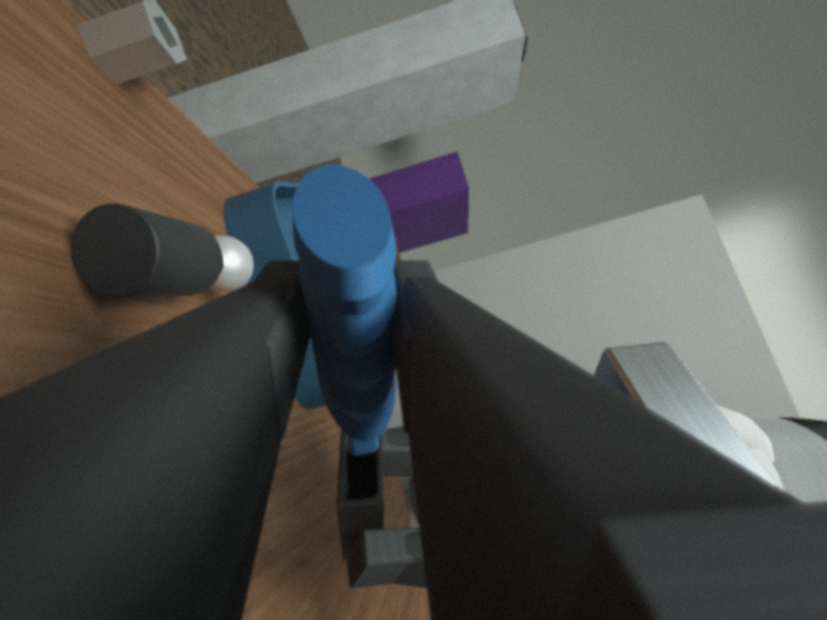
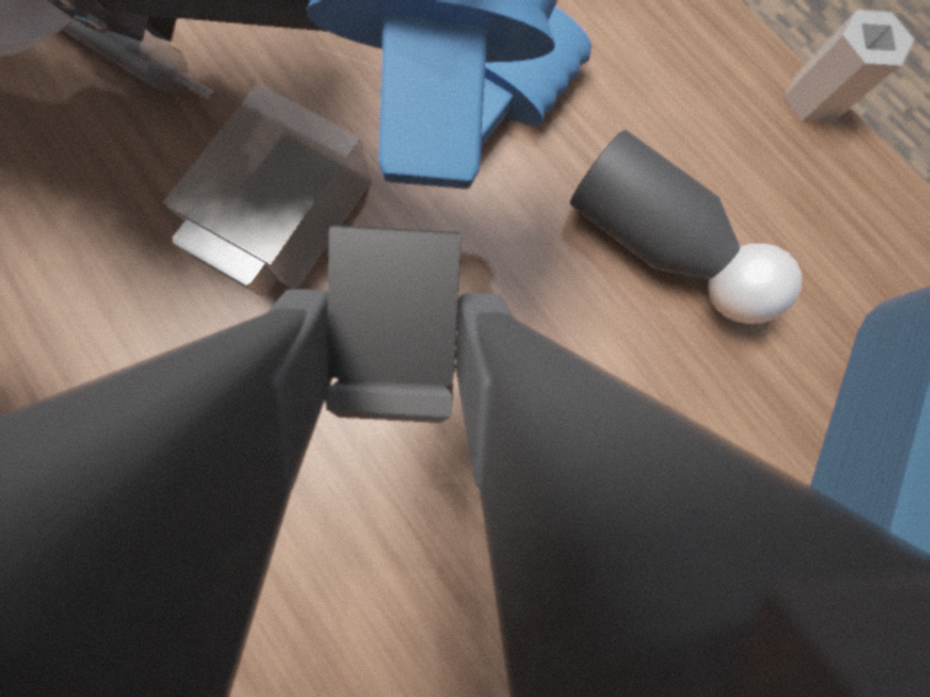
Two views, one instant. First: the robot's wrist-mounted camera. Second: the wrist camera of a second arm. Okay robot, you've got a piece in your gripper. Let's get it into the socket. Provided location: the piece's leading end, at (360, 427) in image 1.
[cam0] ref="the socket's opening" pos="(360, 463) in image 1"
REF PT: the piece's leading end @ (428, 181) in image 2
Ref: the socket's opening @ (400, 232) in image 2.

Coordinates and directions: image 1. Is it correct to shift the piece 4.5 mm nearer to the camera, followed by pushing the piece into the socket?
Not yet. Twist the piece 8.0° clockwise, as seen from its back end. Then make that move, and guide it straight in.
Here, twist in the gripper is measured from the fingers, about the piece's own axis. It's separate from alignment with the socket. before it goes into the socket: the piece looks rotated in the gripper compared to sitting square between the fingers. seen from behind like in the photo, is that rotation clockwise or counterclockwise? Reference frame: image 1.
counterclockwise
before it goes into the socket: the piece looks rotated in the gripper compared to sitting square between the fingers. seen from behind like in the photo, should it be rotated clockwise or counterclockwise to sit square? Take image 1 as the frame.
clockwise
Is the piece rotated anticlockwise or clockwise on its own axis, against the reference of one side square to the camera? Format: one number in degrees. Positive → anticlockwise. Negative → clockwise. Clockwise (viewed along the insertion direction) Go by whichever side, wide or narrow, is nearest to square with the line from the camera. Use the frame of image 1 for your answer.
3.4
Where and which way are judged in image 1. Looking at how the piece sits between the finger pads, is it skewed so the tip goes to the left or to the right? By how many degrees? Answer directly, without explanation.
1.8° right
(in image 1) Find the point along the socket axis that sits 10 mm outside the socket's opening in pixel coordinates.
(359, 440)
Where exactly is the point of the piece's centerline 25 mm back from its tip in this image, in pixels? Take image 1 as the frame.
(354, 356)
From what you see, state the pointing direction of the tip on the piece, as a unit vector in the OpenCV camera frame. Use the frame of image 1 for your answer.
[-0.03, 0.78, 0.62]
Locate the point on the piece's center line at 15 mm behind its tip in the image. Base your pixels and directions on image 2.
(432, 90)
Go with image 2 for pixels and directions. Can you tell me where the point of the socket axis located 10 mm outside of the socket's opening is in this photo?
(402, 173)
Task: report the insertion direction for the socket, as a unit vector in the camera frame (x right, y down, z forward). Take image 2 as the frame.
[-0.05, 0.99, 0.11]
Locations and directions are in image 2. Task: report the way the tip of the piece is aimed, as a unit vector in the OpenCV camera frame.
[-0.05, 1.00, 0.08]
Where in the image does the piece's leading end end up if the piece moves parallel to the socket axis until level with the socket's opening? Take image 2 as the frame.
(426, 234)
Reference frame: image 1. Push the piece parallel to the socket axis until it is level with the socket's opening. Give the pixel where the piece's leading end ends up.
(361, 447)
